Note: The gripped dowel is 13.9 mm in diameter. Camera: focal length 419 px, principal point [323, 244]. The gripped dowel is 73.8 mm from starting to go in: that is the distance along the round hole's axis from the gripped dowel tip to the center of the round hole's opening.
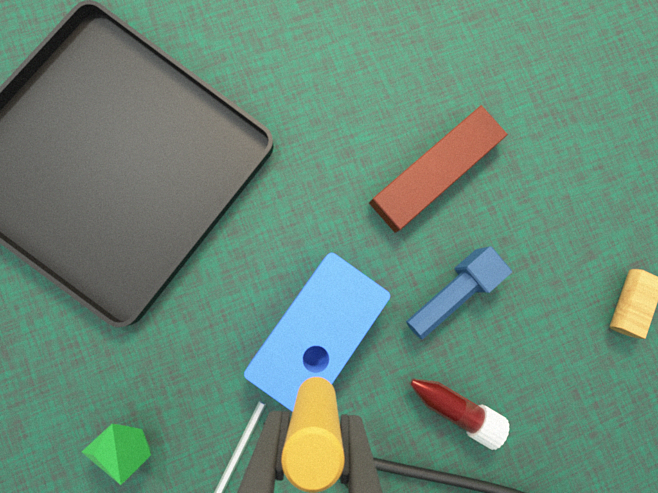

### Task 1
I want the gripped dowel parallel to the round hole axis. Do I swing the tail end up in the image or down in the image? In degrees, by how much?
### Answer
1° down
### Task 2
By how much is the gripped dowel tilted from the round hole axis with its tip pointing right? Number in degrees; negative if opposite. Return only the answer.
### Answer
4
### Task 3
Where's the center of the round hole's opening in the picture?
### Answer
[315, 359]
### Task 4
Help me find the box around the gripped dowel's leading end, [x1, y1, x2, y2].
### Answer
[300, 379, 332, 412]
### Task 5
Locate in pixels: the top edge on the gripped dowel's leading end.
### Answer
[316, 379]
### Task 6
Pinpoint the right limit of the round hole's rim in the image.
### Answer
[329, 359]
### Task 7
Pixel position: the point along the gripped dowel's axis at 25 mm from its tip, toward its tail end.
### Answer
[315, 415]
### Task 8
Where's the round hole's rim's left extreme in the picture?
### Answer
[302, 359]
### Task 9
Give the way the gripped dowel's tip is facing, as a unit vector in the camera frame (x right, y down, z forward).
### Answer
[0.00, 0.12, 0.99]
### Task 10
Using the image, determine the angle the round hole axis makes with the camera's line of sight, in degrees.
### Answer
10
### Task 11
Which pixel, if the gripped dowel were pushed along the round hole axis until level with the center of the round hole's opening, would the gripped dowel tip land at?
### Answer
[308, 360]
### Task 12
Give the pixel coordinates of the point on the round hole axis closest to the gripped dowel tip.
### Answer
[327, 393]
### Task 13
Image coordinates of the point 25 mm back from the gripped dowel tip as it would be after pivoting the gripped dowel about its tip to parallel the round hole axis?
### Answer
[321, 416]
